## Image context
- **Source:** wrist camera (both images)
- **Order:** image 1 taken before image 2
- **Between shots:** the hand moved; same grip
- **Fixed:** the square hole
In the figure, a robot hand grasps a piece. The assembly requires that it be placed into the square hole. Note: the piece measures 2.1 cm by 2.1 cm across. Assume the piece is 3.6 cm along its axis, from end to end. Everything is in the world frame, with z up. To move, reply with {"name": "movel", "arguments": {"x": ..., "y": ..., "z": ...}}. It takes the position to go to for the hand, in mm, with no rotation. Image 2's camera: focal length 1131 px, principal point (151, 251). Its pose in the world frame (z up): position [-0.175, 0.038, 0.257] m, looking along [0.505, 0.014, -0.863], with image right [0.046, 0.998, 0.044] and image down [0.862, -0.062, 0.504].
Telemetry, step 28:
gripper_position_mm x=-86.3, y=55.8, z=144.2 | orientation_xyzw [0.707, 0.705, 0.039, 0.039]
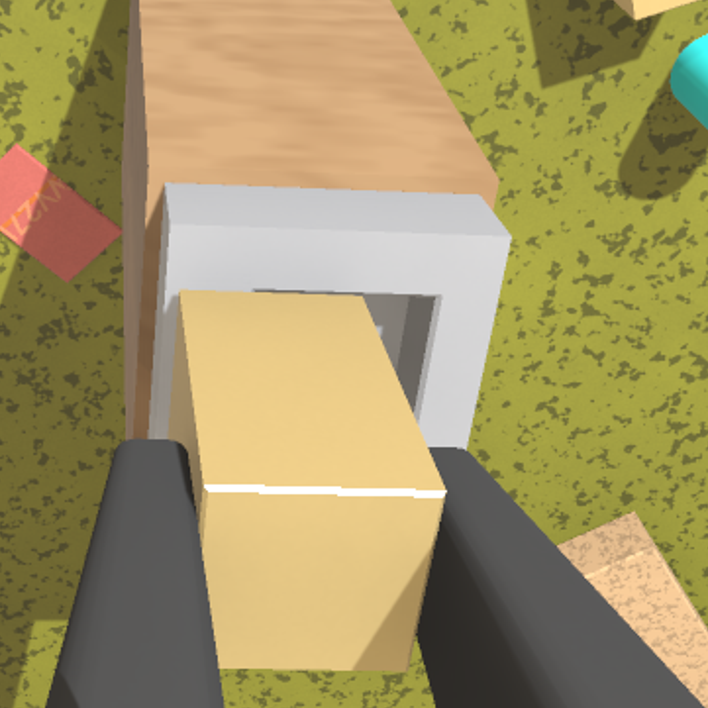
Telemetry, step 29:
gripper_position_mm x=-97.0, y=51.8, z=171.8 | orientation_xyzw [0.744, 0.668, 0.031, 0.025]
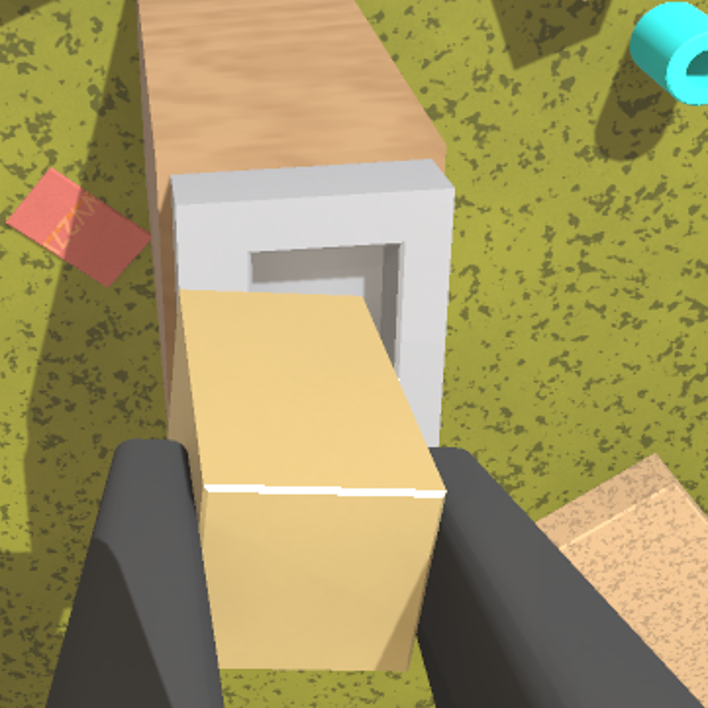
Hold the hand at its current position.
{"name": "movel", "arguments": {"x": -97.0, "y": 51.8, "z": 171.8}}
